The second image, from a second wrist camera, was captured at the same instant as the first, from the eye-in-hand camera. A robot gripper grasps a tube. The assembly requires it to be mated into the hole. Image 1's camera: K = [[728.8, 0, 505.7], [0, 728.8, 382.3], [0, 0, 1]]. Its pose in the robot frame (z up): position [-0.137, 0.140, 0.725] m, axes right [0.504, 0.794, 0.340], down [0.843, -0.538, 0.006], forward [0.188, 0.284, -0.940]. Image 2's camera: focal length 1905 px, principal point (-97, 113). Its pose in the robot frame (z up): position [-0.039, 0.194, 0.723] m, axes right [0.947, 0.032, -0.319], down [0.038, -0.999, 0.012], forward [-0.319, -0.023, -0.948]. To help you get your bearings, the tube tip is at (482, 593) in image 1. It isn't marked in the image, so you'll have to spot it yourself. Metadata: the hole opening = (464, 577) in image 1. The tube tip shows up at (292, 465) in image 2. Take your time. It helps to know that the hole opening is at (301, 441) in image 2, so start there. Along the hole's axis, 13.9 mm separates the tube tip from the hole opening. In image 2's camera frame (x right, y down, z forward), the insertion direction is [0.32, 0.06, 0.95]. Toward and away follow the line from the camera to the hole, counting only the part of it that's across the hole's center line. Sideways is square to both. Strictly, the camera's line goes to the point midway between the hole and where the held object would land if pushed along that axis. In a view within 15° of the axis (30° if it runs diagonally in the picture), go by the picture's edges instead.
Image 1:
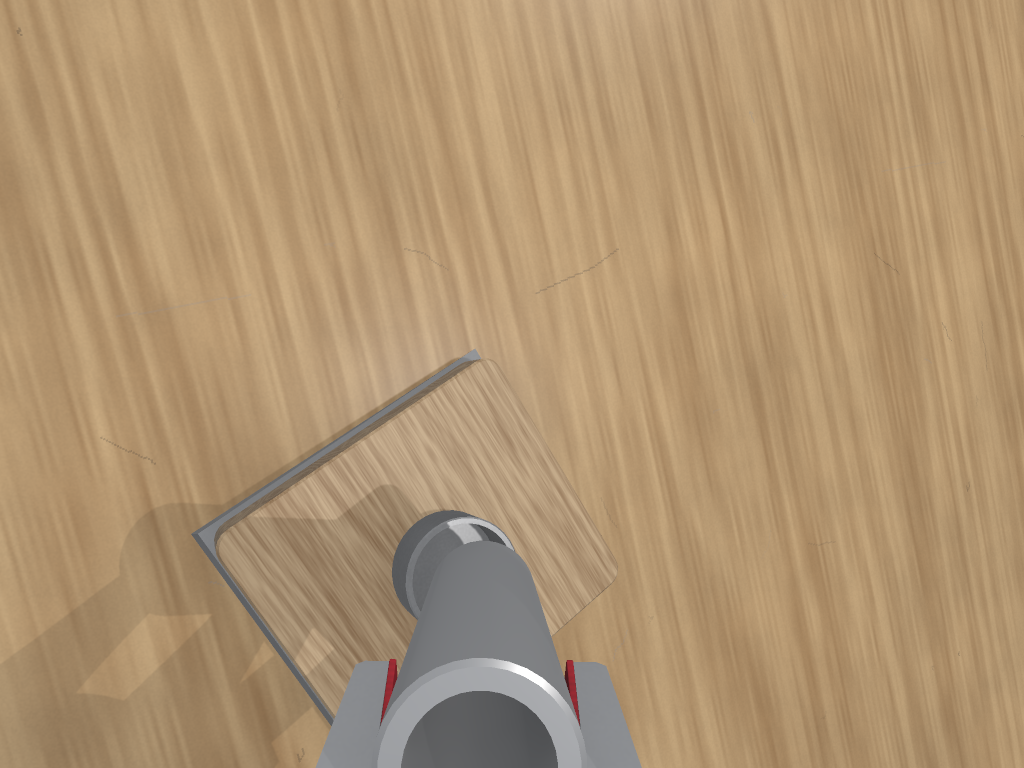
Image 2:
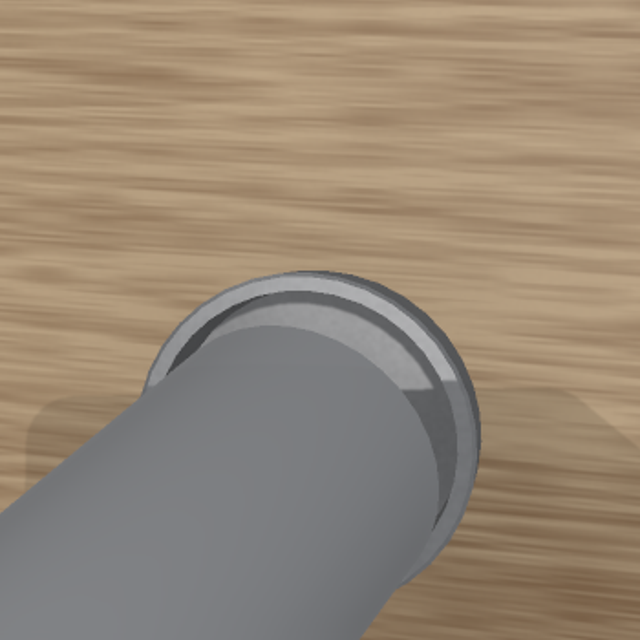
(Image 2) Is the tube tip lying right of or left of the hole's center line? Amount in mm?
right, 0.8 mm
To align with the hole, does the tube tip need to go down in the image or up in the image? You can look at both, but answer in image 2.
up
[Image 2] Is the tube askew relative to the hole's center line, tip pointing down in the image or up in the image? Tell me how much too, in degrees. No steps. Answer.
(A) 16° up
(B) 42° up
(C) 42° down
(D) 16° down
A
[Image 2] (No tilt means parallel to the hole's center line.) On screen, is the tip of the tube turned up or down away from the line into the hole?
up
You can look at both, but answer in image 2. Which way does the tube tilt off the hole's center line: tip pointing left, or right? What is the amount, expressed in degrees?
right, 14°
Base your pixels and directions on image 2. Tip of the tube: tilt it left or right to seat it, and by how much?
Left by 14°
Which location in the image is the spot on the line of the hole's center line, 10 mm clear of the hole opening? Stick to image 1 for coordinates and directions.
(477, 585)
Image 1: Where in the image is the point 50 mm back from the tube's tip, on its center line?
(481, 653)
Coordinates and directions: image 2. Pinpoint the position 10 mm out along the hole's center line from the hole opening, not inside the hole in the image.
(288, 451)
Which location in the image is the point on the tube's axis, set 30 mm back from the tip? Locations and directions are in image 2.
(155, 611)
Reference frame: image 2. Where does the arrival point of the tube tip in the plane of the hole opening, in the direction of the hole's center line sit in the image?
(310, 449)
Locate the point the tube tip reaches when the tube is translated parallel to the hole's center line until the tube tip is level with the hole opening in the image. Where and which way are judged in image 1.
(464, 581)
